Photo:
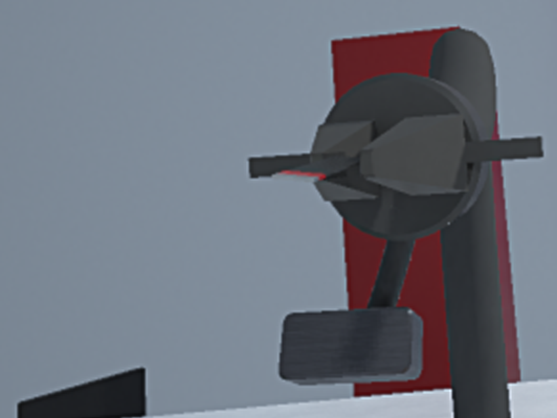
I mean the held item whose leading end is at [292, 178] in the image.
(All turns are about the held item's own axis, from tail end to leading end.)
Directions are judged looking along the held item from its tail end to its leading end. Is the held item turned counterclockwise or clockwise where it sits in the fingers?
counterclockwise
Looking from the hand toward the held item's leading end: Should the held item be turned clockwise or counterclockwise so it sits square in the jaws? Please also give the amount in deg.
9° clockwise
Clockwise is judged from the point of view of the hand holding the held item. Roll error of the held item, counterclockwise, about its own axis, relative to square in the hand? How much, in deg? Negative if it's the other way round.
9
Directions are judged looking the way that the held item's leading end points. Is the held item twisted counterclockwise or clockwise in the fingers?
counterclockwise
